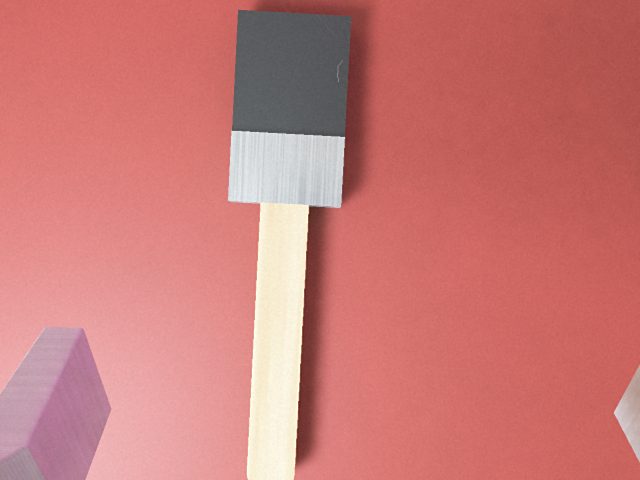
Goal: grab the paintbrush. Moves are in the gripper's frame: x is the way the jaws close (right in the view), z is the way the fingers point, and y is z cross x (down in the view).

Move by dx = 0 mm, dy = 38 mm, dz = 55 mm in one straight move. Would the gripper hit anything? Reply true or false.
false
